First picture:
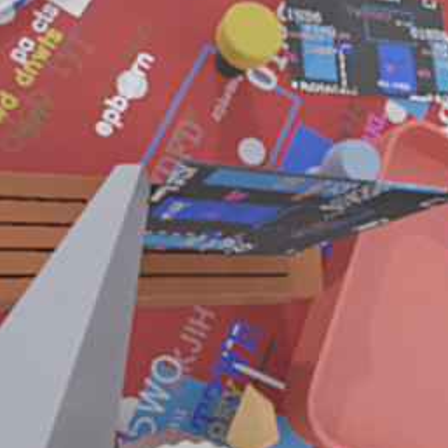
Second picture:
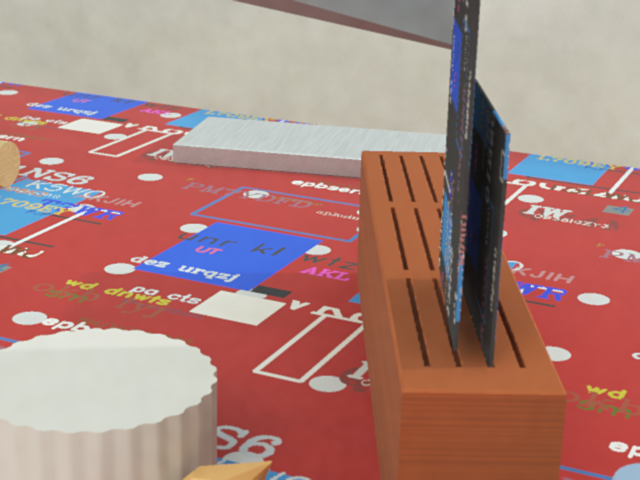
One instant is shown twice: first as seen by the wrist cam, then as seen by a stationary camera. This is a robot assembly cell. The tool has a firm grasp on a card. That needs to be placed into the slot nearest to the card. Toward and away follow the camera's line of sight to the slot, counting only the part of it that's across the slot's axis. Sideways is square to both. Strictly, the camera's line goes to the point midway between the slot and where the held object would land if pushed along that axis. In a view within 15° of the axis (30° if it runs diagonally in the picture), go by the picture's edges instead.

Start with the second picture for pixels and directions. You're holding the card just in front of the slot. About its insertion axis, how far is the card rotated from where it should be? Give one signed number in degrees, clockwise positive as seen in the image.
+2°
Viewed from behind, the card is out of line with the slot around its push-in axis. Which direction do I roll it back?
Counterclockwise
